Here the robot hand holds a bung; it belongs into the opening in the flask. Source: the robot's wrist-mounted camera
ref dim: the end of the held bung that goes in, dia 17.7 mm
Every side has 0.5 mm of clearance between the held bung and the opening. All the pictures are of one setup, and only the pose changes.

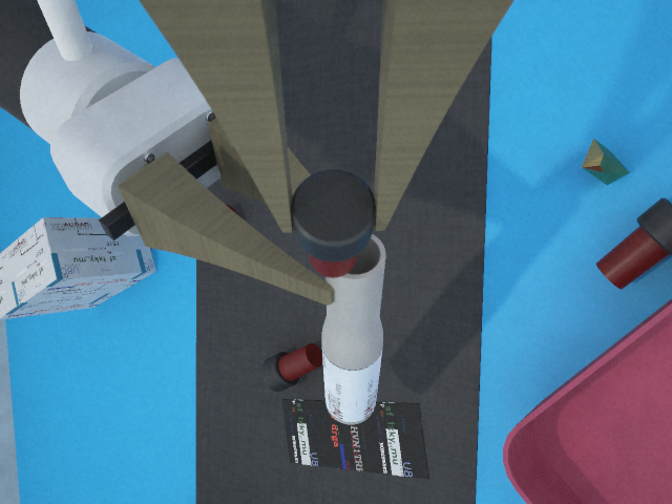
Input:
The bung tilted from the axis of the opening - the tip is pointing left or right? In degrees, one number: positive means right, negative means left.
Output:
-1.2
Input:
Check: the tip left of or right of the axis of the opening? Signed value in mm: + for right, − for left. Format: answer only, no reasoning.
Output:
-8
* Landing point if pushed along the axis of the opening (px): (333, 259)

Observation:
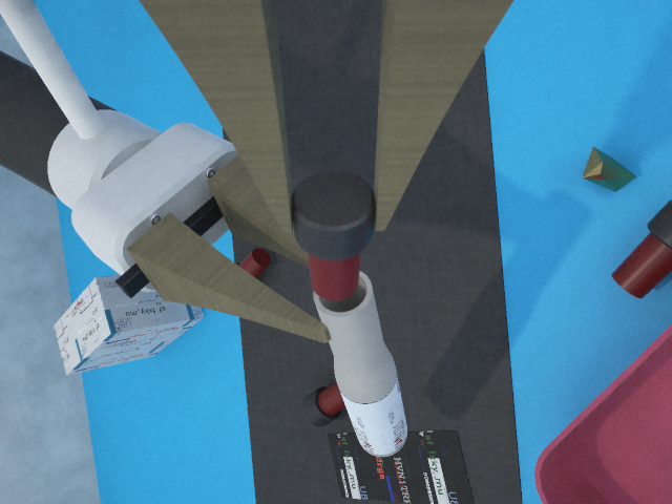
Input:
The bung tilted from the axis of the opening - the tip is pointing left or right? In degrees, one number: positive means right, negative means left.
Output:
-9.0
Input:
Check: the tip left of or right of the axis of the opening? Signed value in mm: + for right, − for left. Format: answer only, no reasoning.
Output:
-2
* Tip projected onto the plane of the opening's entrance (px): (341, 304)

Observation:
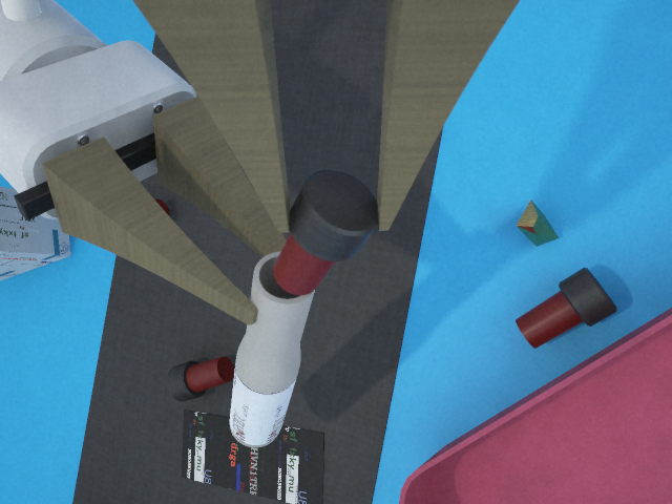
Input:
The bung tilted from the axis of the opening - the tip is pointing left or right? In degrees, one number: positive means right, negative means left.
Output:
-12.0
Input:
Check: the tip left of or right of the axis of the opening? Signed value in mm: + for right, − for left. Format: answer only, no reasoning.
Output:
3
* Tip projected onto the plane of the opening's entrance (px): (294, 280)

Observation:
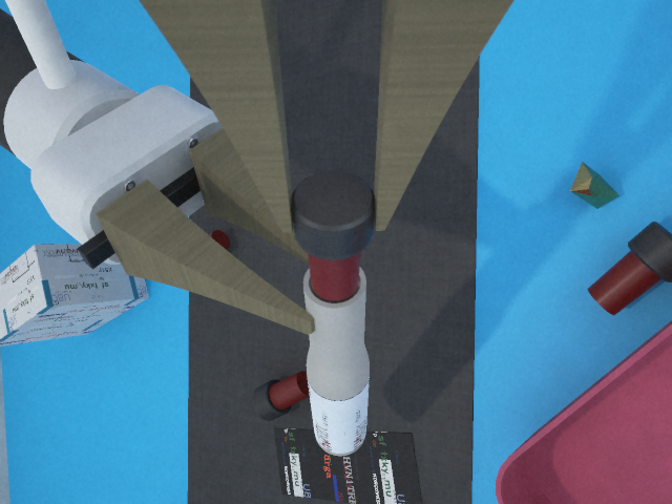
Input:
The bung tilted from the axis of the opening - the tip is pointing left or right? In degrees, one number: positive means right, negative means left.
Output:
-0.6
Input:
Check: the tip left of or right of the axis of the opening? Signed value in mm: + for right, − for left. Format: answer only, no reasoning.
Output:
0
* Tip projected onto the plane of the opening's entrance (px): (335, 286)

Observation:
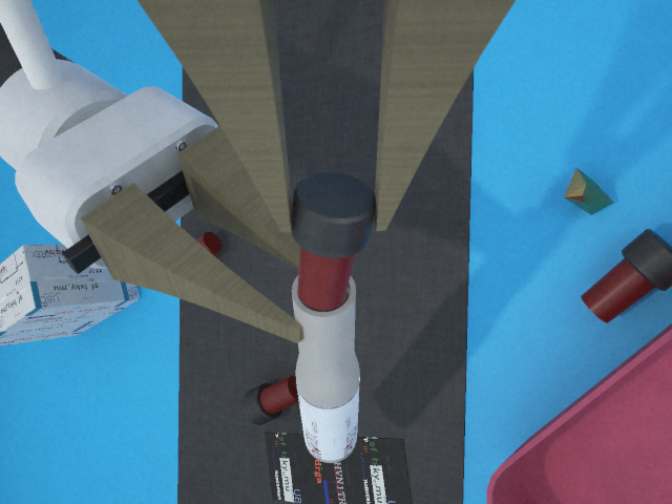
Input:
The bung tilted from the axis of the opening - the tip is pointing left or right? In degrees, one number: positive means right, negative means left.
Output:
-7.7
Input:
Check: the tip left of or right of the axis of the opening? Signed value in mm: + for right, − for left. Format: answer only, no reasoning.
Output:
-1
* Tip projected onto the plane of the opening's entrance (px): (322, 295)

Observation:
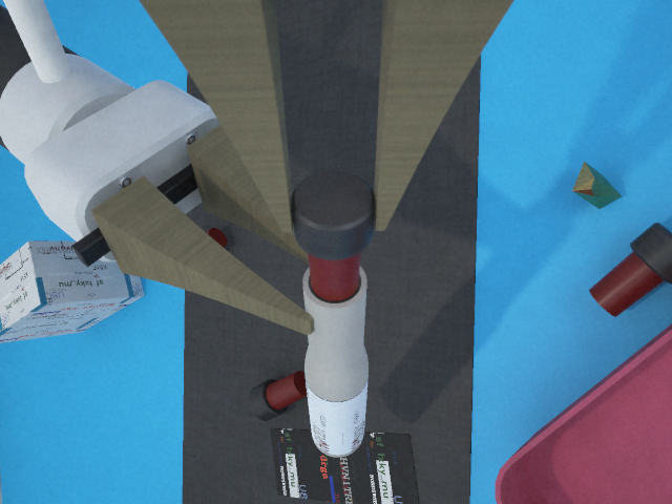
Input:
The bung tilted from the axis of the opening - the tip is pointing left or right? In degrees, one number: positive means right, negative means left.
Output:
0.0
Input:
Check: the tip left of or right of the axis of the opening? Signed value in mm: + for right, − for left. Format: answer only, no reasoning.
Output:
0
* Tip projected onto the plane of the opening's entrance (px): (334, 281)

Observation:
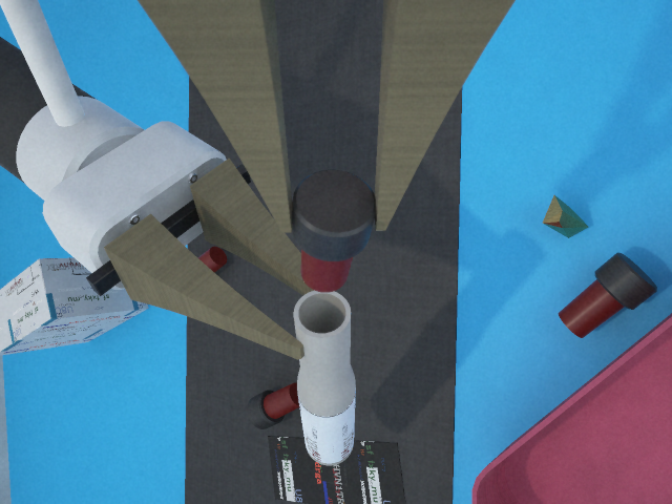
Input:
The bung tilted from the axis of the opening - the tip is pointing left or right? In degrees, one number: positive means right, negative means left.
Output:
-5.6
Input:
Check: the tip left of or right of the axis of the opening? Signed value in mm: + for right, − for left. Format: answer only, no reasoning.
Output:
2
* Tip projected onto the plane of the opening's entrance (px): (326, 313)

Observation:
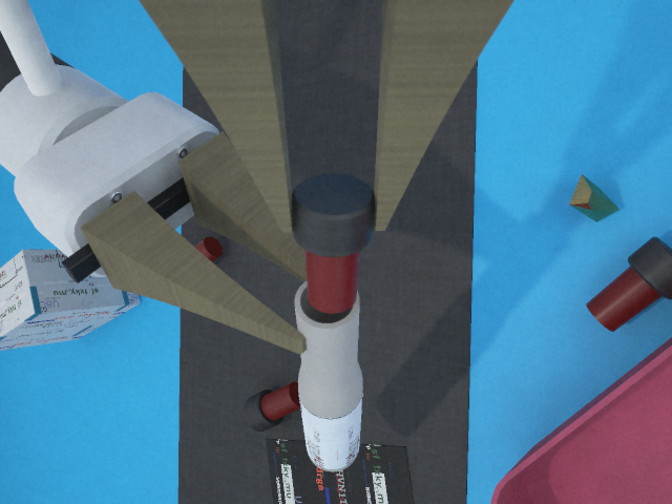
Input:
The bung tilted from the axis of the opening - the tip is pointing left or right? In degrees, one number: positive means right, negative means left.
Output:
-1.9
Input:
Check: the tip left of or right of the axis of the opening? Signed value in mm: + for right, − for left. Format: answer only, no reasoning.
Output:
2
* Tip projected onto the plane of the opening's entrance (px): (332, 300)
